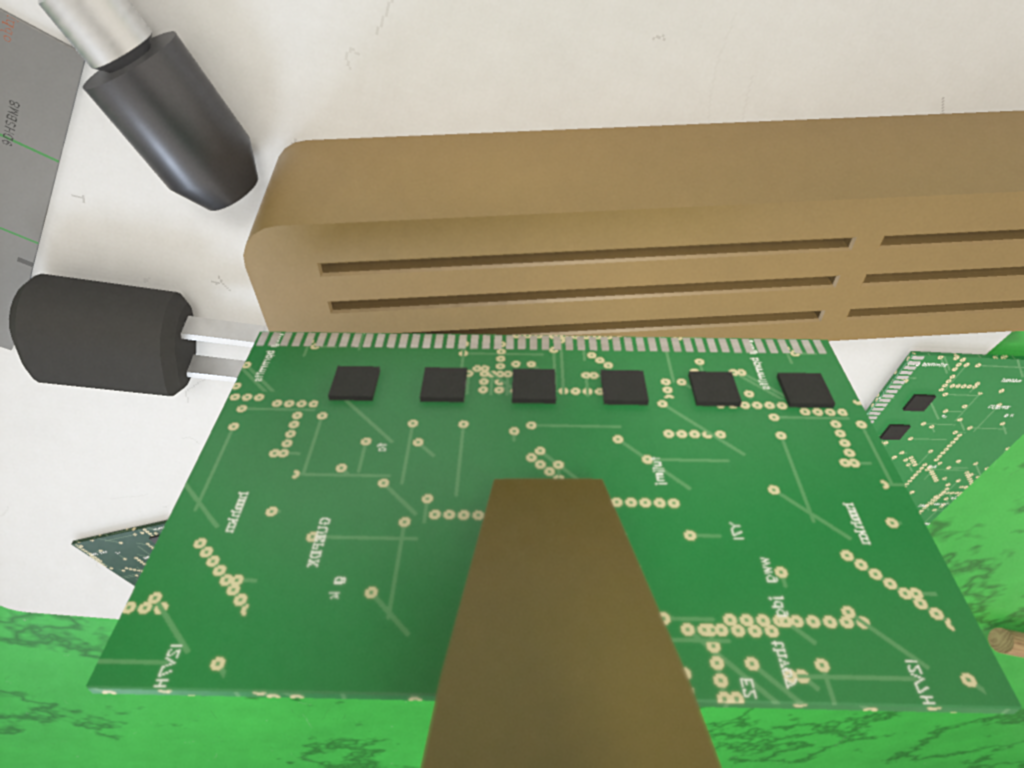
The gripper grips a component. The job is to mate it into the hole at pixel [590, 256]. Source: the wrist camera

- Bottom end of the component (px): (541, 338)
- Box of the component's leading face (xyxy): [274, 330, 812, 345]
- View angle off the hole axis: 37°
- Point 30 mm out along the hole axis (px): (619, 372)
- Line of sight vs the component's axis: 39°
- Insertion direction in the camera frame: [-0.07, -0.72, 0.69]
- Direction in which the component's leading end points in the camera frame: [0.02, -0.68, 0.74]
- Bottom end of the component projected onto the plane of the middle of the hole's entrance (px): (533, 283)
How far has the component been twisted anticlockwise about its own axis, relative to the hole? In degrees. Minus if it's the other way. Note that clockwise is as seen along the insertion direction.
-1
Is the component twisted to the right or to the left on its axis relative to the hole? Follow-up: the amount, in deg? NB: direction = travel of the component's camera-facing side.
Right, 1°
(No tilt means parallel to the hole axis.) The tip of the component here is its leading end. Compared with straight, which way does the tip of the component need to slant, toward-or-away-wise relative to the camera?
Toward the camera
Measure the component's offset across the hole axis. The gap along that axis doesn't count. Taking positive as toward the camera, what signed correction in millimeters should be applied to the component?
+3.3 mm
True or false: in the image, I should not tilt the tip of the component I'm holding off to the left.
False
